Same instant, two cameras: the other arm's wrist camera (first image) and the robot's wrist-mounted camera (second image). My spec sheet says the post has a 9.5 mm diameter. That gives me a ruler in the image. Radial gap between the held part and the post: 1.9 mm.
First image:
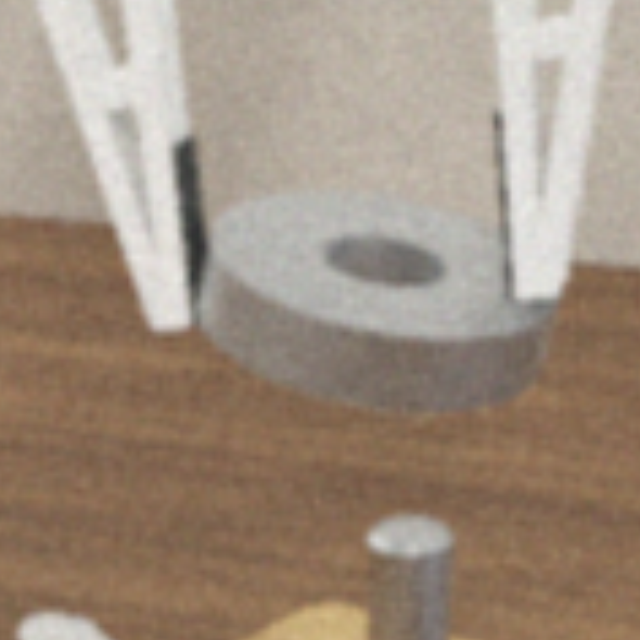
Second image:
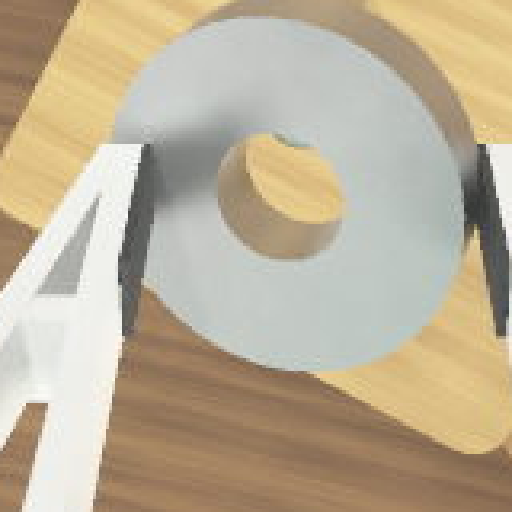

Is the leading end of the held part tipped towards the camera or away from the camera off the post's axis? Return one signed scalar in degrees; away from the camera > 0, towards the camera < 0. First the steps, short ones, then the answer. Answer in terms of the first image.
Leading end at (369, 336)
10 mm back along its center line: (388, 247)
If it were straight, that would be at (370, 243)
The difference has a component of 2.3 px towards the camera
At about 2.87 px/mm, that's 2.3 / 2.87 = 0.8 mm
Its back end leans asin(0.8 / 10) = 5° that way, so its leading end points away from the camera
Final answer: 5

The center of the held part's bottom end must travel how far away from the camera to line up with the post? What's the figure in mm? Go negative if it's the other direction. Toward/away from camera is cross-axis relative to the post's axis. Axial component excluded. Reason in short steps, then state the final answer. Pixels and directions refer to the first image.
The first image: leading end at (369, 336), post at (410, 531)
The second image: leading end at (306, 162), post at (301, 117)
Let g be the gap along the axis, d the offset away from the first image's camera, and s the offset to the right in the first image
s ≈ -4.8 mm
In the first image it looks 20.5 mm out along the axis: 0.92 g + 0.39 d = 20.5
In the second image it looks 4.2 mm out along the axis: 0.46 g + 0.82 d + 0.35 s = 4.2
Solving: g = 25.2 mm, d = -7.0 mm
Final answer: 7.0

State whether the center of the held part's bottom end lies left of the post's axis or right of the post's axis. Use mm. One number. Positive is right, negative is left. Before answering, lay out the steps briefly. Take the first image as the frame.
Leading end at (369, 336), post at (410, 531)
Gap along the axis ≈ 25.2 mm
Pushed straight on, it lands at (366, 555)
Its miss has a component of 43.7 px left
Scale that way ≈ 9.04 px/mm
Offset = 43.7 / 9.04 = 4.8 mm
Final answer: -4.8

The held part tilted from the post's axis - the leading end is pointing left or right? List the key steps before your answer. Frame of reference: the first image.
Leading end at (369, 336)
10 mm back along its center line: (388, 247)
If it were straight, that would be at (370, 243)
The difference has a component of 17.9 px right
At about 9.72 px/mm, that's 17.9 / 9.72 = 1.8 mm
Its back end leans asin(1.8 / 10) = 10° that way, so its leading end points left
Final answer: left
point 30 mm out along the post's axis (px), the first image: (416, 271)
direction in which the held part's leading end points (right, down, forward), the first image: [-0.11, 0.81, 0.58]
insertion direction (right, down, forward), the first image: [0.06, 0.87, 0.49]
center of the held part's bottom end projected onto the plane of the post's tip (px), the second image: (332, 62)
